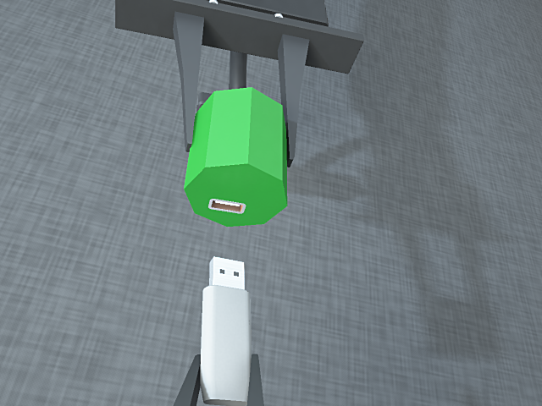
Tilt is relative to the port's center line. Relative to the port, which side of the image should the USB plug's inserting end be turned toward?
Right
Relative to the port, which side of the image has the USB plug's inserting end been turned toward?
Left
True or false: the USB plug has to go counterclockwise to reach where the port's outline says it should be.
True.
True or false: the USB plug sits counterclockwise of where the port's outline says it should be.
False.
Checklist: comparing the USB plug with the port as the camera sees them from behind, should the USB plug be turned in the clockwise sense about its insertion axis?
No
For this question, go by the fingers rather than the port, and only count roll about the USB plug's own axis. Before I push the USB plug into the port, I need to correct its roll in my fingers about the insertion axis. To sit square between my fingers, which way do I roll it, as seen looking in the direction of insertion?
Counterclockwise
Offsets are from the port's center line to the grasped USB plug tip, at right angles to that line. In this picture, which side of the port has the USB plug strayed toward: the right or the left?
It has strayed toward the right.
